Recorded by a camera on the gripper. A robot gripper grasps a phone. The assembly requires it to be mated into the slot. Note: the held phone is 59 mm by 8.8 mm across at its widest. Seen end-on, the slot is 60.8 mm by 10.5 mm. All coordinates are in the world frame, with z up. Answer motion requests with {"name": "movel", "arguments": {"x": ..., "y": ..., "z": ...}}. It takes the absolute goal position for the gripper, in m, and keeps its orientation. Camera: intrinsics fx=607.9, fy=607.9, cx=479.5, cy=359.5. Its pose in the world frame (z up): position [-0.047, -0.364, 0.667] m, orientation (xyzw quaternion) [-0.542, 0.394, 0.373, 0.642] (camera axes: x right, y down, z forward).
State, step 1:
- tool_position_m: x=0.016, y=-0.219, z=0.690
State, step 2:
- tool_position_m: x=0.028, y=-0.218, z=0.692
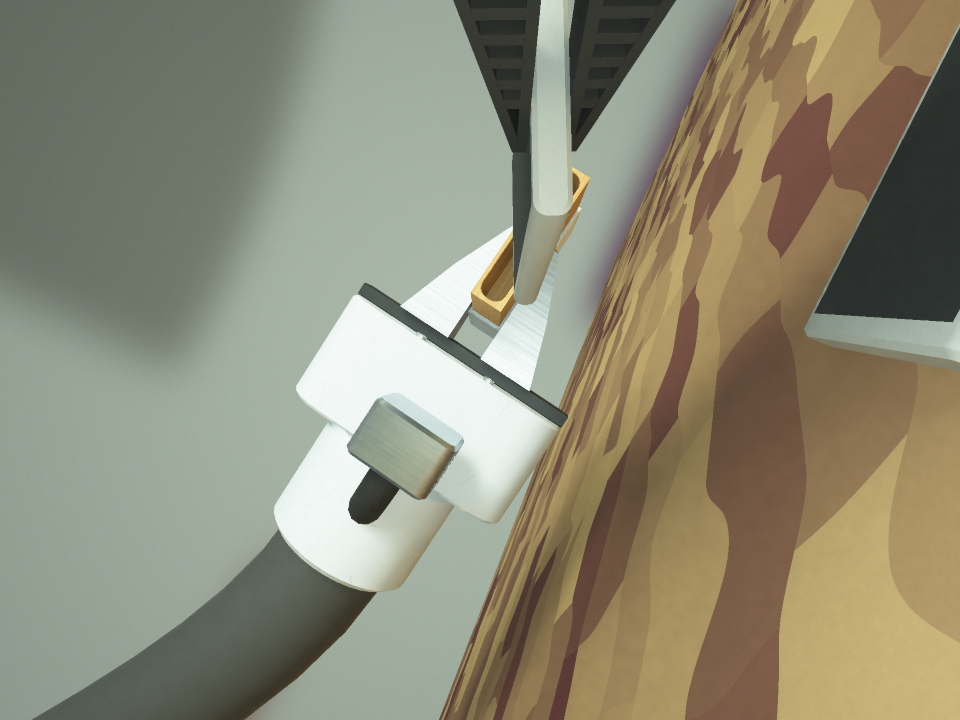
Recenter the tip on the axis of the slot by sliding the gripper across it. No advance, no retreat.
{"name": "movel", "arguments": {"x": 0.029, "y": -0.218, "z": 0.689}}
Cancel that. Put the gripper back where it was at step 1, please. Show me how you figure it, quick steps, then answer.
Now at x=0.028, y=-0.218, z=0.692
Move by x=-0.012, y=-0.001, z=-0.002
x: 0.028 - 0.012 = 0.016
y: -0.218 - 0.001 = -0.219
z: 0.692 - 0.002 = 0.690
Final answer: {"name": "movel", "arguments": {"x": 0.016, "y": -0.219, "z": 0.690}}
